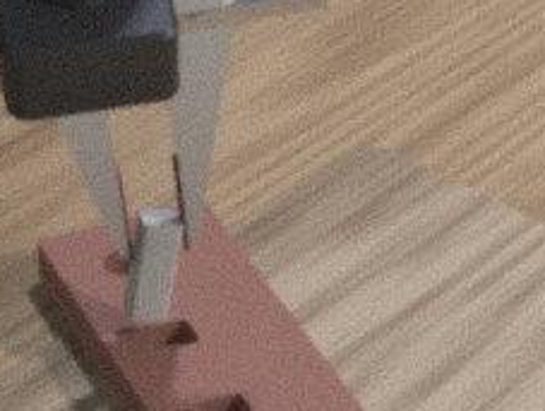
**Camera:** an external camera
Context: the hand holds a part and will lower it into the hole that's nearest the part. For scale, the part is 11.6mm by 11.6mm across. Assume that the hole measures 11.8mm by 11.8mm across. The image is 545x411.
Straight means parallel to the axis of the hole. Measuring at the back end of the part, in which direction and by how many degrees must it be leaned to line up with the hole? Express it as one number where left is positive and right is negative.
+9°

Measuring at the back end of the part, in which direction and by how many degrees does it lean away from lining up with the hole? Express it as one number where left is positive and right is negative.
-9°

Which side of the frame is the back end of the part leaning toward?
Right

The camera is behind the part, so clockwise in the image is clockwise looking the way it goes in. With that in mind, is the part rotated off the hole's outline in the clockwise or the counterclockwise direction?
It's rotated off in the clockwise direction.

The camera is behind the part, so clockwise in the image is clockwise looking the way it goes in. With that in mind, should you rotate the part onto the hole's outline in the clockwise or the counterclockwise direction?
Rotate it in the counterclockwise direction.

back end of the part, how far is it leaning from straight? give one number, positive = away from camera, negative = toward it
+11°

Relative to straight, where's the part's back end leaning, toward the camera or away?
It's leaning away from the camera.

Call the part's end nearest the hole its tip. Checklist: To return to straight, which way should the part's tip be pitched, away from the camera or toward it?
The tip should be pitched 11° away from the camera.

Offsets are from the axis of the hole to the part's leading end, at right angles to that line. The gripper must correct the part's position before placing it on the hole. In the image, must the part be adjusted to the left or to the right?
To the right

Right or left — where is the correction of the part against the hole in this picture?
Right
